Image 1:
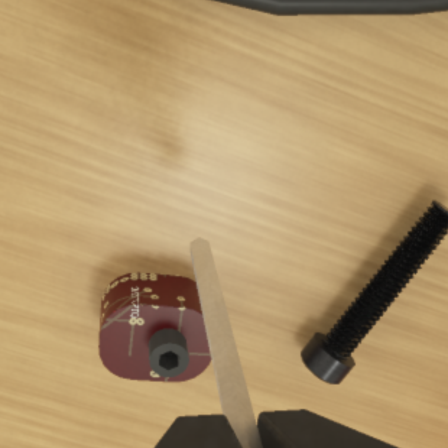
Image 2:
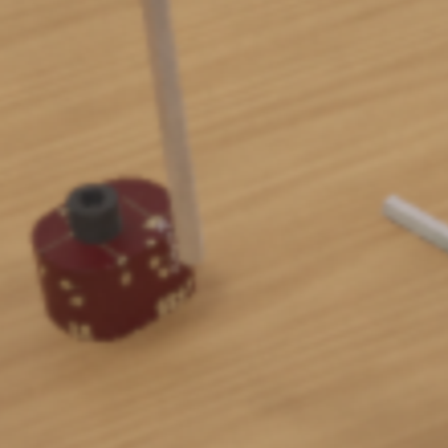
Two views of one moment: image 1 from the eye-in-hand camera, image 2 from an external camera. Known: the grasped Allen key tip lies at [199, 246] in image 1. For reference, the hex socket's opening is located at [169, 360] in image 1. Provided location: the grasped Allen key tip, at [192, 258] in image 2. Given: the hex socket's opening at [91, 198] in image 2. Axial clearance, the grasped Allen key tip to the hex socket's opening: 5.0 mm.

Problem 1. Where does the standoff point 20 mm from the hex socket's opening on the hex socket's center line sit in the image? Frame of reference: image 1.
[175, 417]

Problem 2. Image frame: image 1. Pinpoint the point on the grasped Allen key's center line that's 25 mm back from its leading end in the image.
[213, 308]

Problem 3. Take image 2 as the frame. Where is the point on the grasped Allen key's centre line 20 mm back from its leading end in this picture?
[177, 155]

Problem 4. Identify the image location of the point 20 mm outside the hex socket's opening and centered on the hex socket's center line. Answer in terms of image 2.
[73, 97]

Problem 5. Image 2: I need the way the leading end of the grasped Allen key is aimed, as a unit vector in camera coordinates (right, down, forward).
[0.02, 0.67, 0.74]

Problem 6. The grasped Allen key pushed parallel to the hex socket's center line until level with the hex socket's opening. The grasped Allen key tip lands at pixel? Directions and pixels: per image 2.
[196, 283]

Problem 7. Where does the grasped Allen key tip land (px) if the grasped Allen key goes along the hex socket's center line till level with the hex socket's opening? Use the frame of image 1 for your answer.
[197, 236]

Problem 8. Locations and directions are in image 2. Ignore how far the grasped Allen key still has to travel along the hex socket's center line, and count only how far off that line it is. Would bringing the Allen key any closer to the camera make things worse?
Yes

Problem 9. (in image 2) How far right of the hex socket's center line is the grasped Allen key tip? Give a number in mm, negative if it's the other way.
15

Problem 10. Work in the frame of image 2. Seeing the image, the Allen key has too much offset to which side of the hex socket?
The right

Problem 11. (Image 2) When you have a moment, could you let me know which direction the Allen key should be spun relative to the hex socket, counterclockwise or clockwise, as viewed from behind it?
Clockwise

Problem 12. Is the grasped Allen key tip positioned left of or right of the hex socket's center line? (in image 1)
Right

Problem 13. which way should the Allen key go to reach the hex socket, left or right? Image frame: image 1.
left
